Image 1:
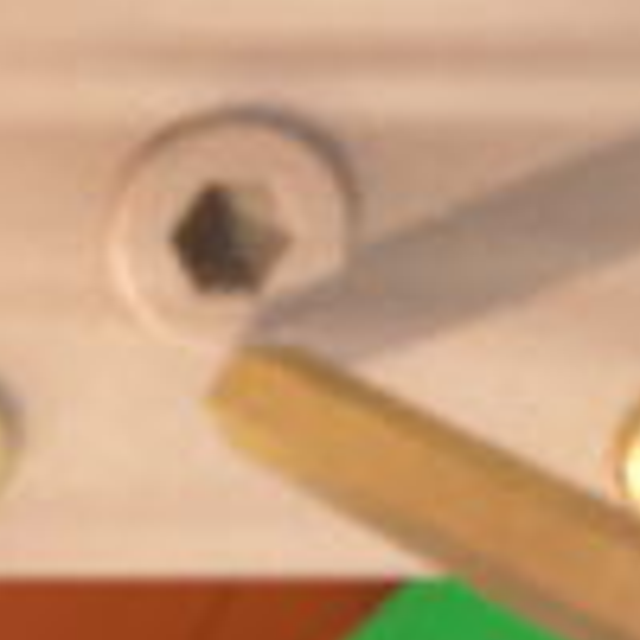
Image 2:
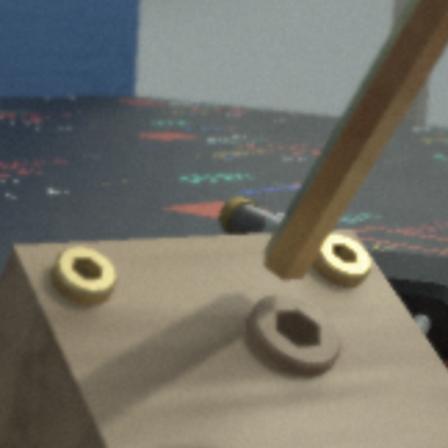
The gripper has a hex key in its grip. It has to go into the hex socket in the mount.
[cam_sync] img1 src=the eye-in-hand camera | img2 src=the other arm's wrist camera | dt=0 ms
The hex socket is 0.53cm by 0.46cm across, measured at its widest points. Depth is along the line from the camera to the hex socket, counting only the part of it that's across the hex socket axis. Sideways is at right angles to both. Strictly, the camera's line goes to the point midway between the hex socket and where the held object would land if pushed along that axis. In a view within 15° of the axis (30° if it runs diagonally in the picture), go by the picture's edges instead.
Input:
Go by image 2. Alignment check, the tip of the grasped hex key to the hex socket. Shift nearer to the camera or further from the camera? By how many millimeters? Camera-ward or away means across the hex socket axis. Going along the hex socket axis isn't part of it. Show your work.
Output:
Image 2: leading end at (282, 266), hex socket at (298, 328)
Image 1: leading end at (260, 395), hex socket at (236, 238)
Let g be the gap along the axis, d the offset away from image 2's camera, and s the offset to the right in image 2
s ≈ -4.7 mm
In image 2 it looks 4.5 mm out along the axis: 0.78 g + 0.63 d + 0.01 s = 4.5
In image 1 it looks 5.4 mm across the axis (down is positive): 0.9 d - 0.43 s = 5.4
Solving: g = 2.8 mm, d = 3.8 mm
=> Nearer, 3.8 mm
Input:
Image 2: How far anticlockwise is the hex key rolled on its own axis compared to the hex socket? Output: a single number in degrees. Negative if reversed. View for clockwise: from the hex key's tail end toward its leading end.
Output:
0
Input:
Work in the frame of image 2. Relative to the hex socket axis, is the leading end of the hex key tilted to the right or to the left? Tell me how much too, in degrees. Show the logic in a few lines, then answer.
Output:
Leading end at (282, 266)
30 mm back along its center line: (420, 35)
If it were straight, that would be at (420, 35)
The difference has a component of 0.0 px to the right
At about 11.33 px/mm, that's 0.0 / 11.33 = 0.0 mm
Its tail end leans asin(0.0 / 30) = 0° that way
=> 0°
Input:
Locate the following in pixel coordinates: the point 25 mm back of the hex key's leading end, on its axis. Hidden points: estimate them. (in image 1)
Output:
(597, 576)
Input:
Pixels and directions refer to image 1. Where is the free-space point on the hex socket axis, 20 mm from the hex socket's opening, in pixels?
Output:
(490, 355)
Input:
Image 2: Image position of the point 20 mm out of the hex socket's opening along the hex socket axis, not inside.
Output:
(388, 186)
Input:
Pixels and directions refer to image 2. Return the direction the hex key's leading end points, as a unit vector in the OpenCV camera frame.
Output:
[-0.30, 0.70, 0.65]
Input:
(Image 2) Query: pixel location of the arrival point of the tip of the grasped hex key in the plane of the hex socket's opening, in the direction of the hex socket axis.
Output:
(270, 285)
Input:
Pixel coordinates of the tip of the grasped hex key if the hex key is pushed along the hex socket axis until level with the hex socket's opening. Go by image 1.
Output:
(227, 378)
